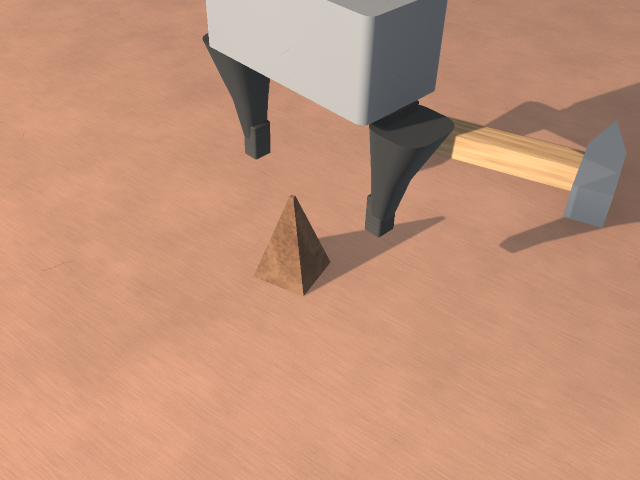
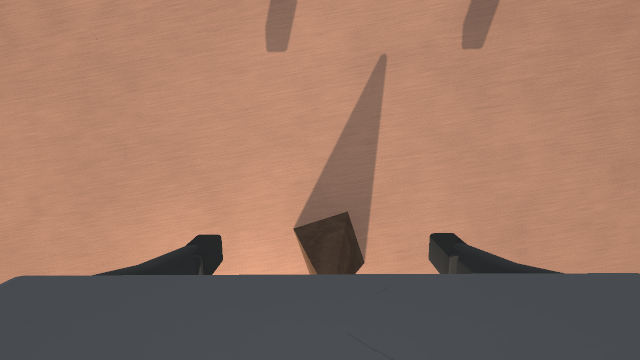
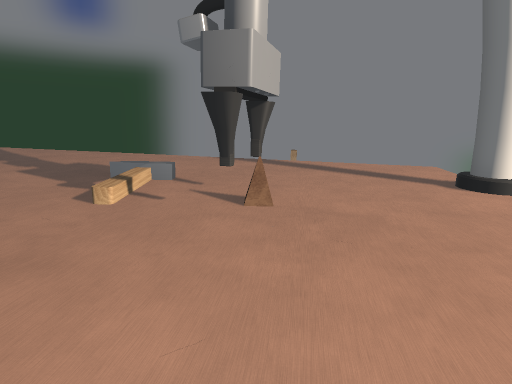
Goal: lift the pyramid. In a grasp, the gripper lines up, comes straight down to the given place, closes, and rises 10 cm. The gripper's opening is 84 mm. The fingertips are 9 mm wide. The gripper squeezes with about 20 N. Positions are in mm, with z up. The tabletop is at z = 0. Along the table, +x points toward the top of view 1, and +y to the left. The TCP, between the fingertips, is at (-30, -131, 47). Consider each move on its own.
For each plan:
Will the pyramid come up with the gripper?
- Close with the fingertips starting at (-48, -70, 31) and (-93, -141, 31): No
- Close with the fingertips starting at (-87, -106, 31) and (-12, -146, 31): Yes
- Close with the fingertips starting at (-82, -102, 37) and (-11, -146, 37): Yes
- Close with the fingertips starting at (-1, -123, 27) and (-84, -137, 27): No
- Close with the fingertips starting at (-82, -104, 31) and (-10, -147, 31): Yes
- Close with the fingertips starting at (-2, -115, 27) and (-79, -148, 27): No
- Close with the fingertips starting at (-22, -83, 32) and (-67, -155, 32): Yes
